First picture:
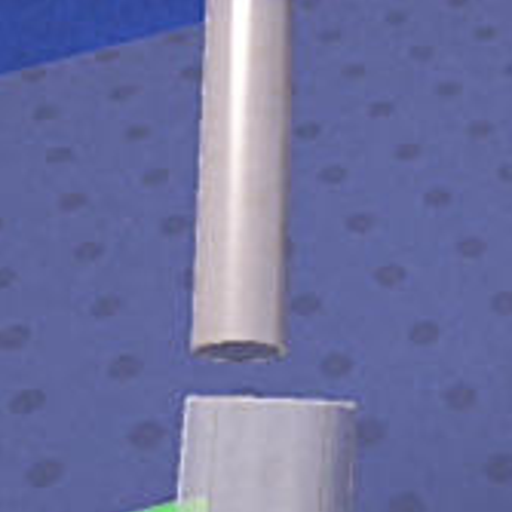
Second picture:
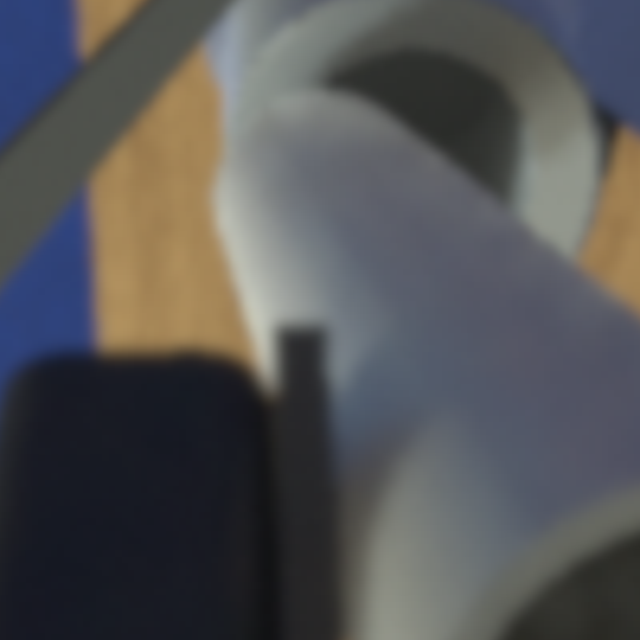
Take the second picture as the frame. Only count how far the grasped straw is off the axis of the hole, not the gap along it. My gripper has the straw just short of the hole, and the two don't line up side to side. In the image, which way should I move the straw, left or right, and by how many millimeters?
Right, 5 mm
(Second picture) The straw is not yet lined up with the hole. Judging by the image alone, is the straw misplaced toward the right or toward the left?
Toward the left
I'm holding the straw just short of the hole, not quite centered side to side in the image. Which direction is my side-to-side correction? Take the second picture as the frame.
Rightward.
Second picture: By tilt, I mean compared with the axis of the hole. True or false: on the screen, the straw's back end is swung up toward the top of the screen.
True
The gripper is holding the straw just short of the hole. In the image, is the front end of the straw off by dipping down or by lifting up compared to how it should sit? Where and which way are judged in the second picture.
down
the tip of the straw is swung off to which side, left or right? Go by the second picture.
left
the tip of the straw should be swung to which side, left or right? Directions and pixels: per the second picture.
right
